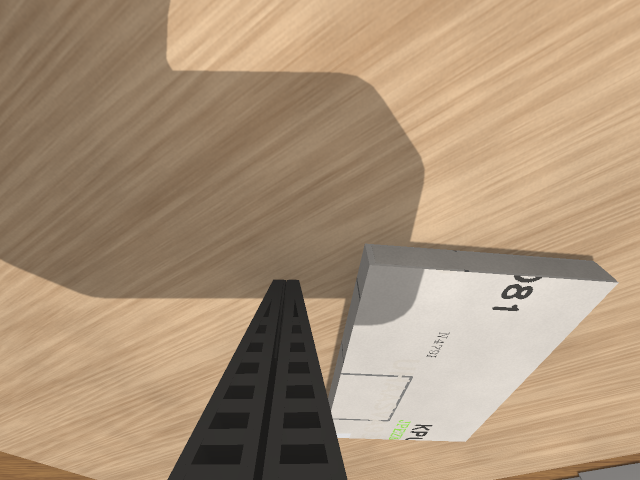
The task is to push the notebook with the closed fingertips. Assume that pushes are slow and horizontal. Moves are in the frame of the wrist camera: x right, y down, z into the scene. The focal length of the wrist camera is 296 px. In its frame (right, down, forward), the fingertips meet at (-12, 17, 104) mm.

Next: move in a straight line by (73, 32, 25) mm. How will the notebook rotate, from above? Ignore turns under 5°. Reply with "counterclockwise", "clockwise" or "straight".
clockwise
